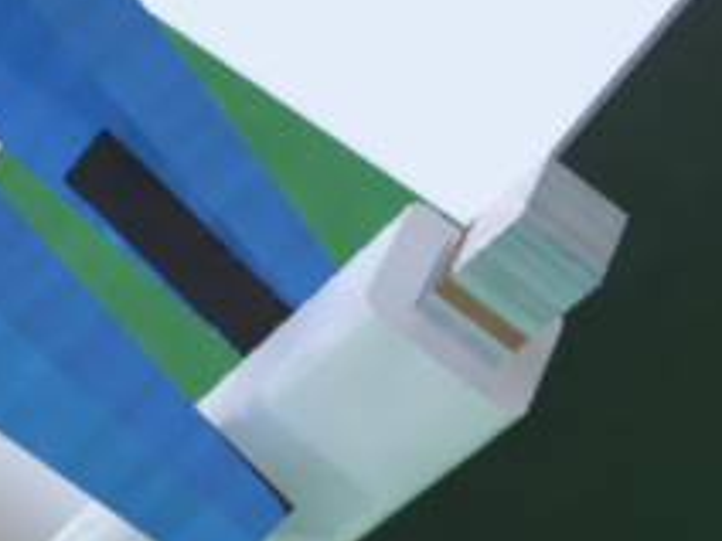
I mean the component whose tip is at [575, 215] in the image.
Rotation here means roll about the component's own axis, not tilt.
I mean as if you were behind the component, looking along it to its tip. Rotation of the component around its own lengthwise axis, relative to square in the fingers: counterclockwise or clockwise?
clockwise

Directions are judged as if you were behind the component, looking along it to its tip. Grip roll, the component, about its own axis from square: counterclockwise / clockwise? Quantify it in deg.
12° clockwise

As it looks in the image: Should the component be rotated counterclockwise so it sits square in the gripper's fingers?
no
